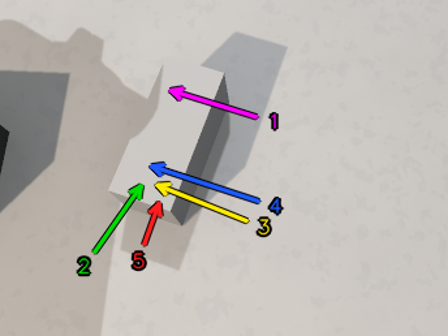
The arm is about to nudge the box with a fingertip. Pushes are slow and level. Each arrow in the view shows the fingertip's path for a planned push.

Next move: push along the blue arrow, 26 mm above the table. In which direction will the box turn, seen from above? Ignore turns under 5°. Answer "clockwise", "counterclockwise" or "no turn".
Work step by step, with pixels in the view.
The push goes from (258, 201) to (152, 166).
In the view, it goes mostly left.
The center of mass is at (174, 142).
The push's line passes below the center of mass.
Pushing left, below the center of mass, turns it clockwise.
Answer: clockwise
